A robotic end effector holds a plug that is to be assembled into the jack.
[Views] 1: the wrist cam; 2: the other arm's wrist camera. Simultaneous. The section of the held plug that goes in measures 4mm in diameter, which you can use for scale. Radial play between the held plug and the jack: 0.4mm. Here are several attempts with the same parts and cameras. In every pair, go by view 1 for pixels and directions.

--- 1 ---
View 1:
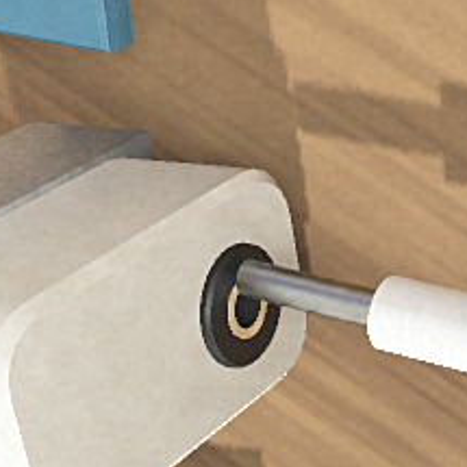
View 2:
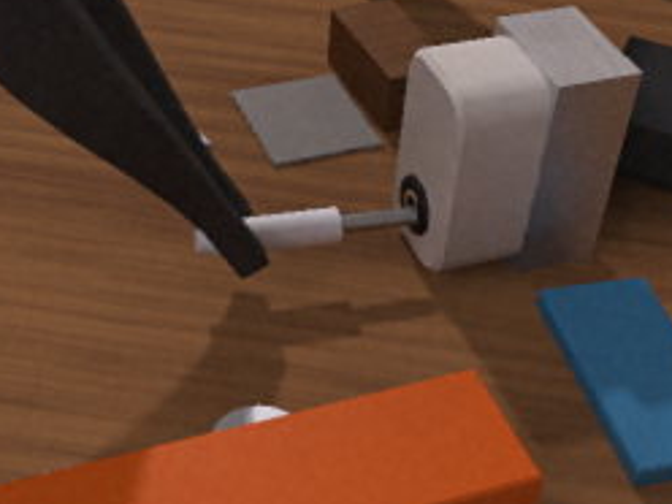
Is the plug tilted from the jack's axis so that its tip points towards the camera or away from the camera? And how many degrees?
3° towards
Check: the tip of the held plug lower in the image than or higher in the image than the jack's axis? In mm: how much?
3.1 mm higher
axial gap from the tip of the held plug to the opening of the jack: 0.3 mm

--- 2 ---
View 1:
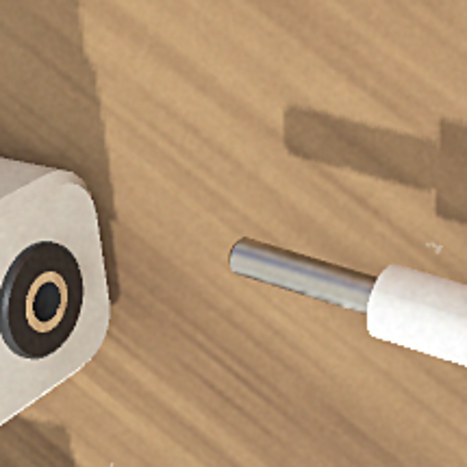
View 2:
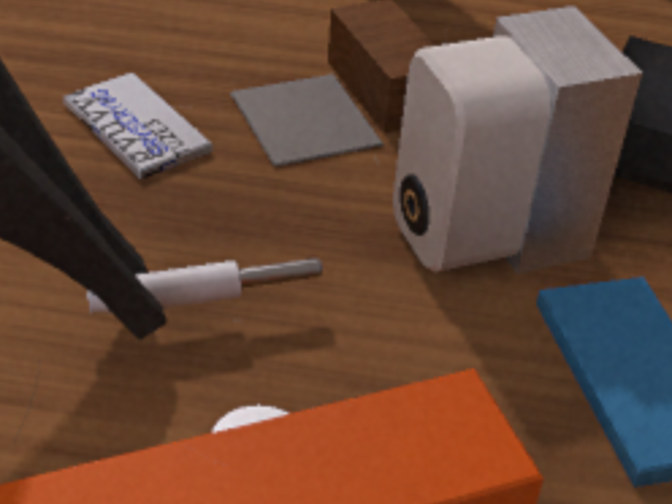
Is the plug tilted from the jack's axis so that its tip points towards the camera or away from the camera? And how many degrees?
2° towards
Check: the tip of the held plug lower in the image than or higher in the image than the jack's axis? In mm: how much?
9.9 mm higher
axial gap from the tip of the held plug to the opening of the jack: 24.6 mm

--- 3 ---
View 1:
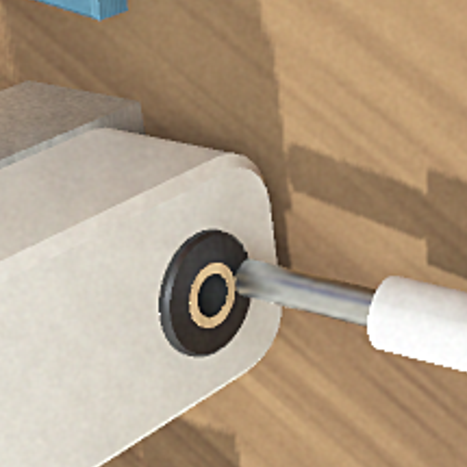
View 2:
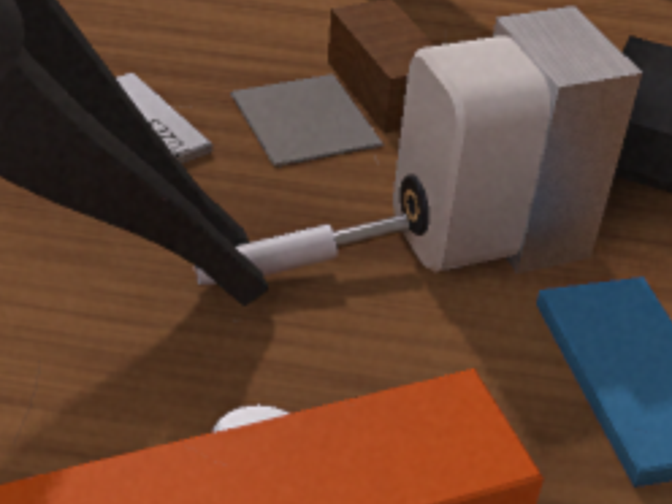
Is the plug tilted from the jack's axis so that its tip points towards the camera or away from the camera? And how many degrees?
6° towards
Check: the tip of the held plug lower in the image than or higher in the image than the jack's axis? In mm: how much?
2.8 mm higher
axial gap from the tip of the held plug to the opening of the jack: 0.3 mm

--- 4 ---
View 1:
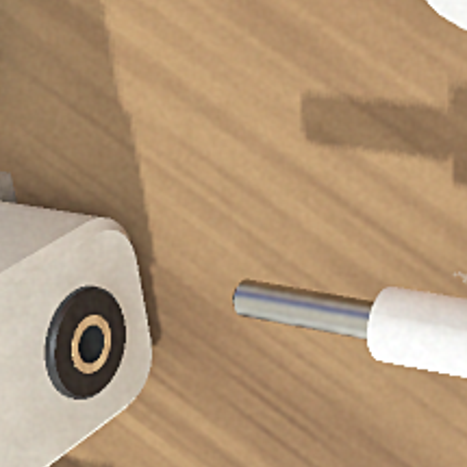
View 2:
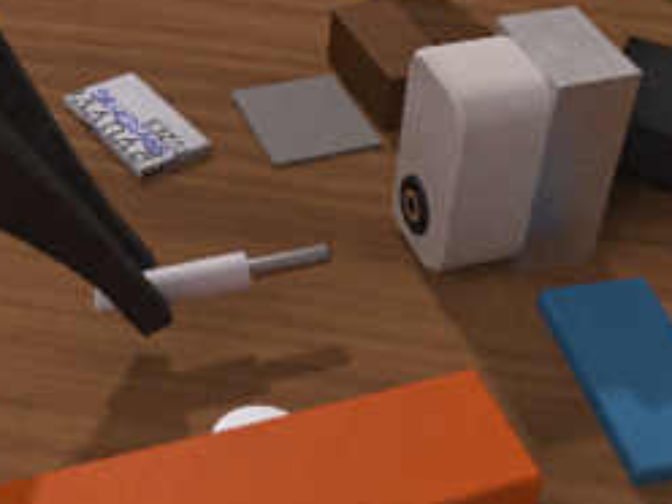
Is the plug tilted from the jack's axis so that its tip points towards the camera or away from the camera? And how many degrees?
0°
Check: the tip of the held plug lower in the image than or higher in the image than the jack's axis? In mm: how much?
8.4 mm higher
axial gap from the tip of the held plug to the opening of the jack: 23.6 mm

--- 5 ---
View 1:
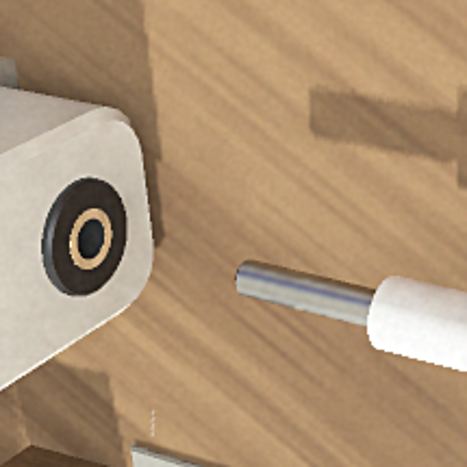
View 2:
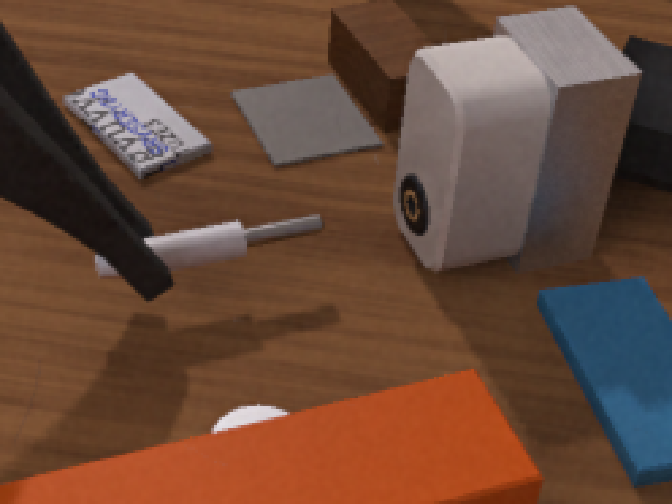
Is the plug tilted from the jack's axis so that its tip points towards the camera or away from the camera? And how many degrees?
0°
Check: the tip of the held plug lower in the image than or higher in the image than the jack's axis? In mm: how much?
0.0 mm
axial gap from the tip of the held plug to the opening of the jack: 21.1 mm
